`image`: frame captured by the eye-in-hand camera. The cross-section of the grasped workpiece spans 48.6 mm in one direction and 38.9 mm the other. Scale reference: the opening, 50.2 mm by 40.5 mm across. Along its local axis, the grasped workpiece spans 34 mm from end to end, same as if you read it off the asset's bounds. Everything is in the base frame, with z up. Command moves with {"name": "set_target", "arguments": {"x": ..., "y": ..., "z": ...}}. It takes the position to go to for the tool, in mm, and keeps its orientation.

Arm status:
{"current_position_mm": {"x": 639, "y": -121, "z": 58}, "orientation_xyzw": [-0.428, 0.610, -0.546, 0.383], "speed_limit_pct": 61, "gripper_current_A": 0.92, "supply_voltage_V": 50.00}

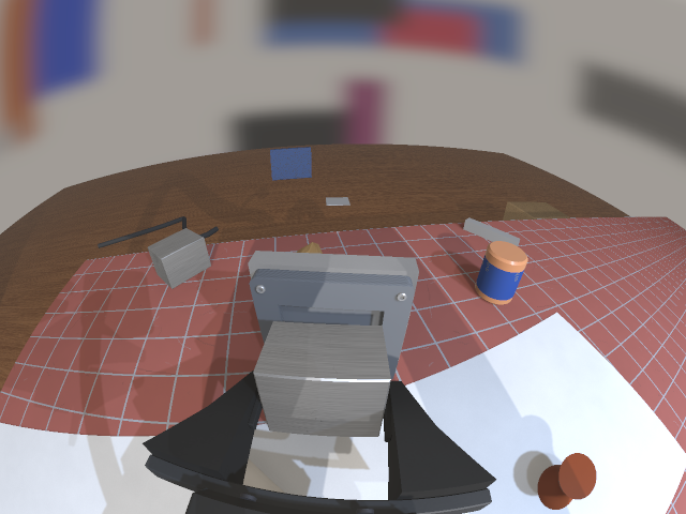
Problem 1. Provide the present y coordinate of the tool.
-121 mm
